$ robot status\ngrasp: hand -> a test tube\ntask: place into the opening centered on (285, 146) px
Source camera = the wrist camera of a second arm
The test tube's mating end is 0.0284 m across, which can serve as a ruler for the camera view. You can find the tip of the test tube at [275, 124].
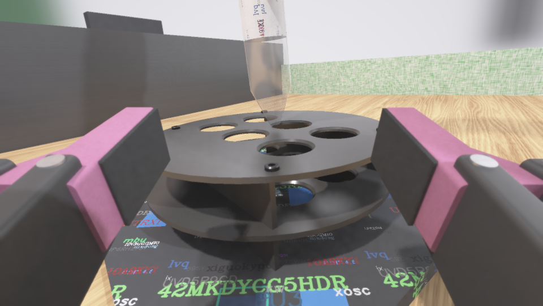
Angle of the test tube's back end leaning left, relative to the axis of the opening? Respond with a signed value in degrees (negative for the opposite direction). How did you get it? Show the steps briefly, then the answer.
Tip at [275, 124]
50 mm back along its center line: [266, 50]
If it were straight, that would be at [270, 49]
The difference has a component of 4.2 px left
At about 1.52 px/mm, that's 4.2 / 1.52 = 2.8 mm
Its back end leans asin(2.8 / 50) = 3° that way, so its tip points right
Answer: 3
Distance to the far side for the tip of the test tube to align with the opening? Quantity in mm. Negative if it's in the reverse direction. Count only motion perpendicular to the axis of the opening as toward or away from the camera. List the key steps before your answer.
Tip at [275, 124], opening at [285, 146]
Gap along the axis ≈ 3.6 mm
Pushed straight in, it lands at [275, 129]
Its miss has a component of 17.7 px to the far side
Scale that way ≈ 0.4 px/mm
Offset = 17.7 / 0.4 = 44.2 mm
Answer: -44.2
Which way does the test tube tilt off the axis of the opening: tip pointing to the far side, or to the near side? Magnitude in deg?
1° to the far side
